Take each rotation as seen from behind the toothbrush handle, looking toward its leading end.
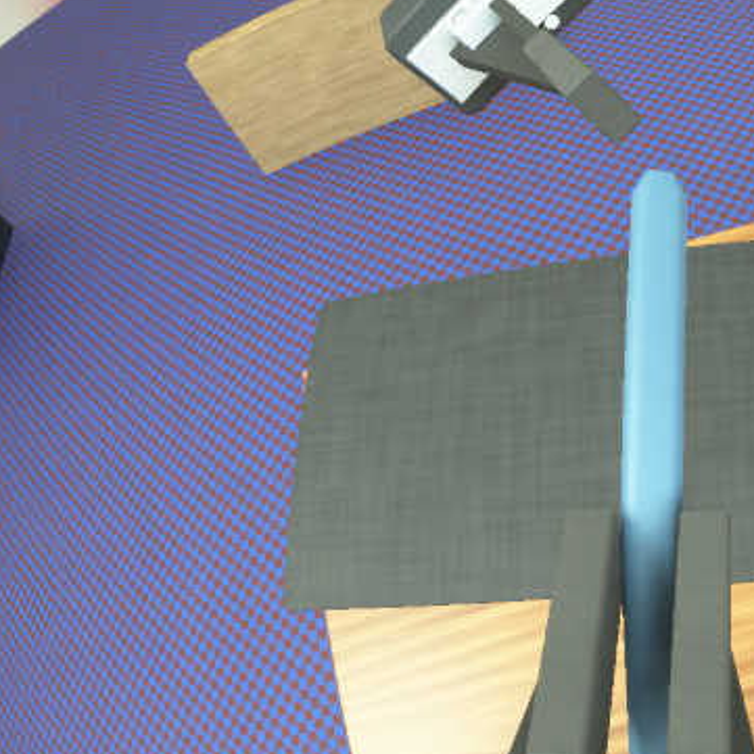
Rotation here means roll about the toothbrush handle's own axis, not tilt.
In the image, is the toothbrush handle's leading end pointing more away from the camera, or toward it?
Away
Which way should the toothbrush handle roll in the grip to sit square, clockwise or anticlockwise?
Anticlockwise
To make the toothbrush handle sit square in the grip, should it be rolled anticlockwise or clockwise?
Anticlockwise
